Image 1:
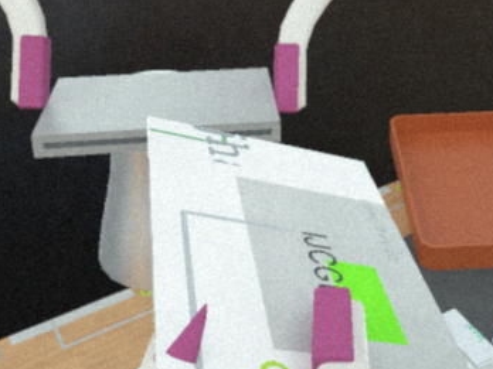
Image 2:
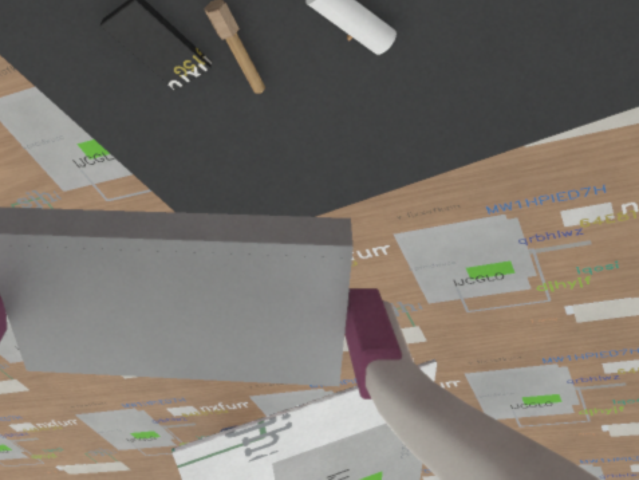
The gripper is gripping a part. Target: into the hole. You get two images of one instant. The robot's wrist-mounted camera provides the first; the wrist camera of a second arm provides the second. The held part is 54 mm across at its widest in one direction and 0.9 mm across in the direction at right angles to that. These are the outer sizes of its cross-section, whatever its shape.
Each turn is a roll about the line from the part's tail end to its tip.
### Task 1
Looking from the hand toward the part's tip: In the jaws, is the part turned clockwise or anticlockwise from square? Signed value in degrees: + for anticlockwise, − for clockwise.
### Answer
-21

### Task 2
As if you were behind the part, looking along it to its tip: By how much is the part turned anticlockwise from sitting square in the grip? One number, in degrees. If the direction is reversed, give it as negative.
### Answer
-21

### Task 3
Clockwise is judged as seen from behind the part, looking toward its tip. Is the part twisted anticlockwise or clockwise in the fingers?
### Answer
clockwise

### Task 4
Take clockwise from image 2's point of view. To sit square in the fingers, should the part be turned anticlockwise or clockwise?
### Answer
clockwise
